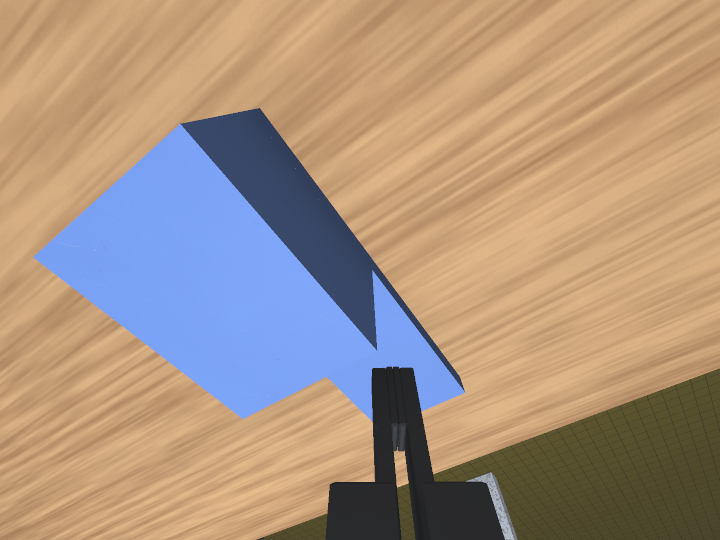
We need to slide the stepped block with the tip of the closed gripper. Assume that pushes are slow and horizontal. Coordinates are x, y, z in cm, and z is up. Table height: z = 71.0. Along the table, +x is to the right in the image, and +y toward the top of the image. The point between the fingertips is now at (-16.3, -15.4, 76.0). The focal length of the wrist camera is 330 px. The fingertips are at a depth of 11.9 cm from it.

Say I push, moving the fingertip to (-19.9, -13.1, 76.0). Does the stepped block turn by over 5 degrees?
No.

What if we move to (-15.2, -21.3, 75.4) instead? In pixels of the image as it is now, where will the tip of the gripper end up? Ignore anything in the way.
(409, 460)

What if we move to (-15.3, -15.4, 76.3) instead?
(420, 385)

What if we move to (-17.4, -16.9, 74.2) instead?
(362, 373)

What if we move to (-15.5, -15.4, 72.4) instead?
(402, 317)

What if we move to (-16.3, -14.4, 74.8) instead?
(390, 336)

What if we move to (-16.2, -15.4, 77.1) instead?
(397, 404)

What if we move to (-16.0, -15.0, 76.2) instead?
(402, 375)
